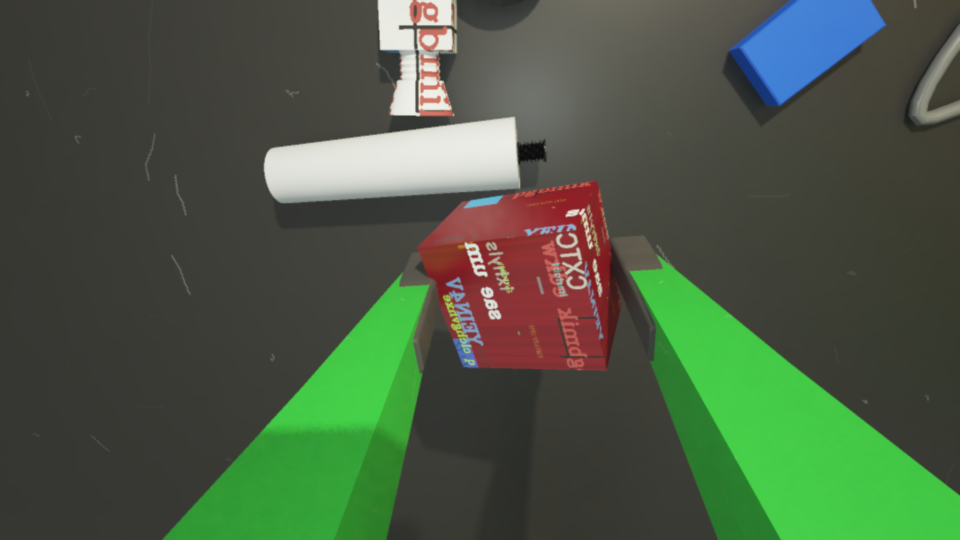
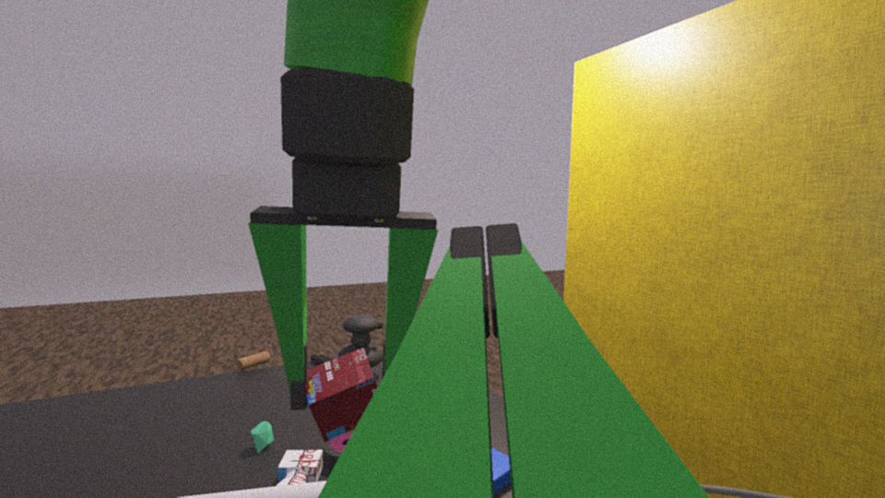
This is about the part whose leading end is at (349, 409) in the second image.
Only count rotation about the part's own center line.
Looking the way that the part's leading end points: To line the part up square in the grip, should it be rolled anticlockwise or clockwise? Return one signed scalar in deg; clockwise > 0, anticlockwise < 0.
-19
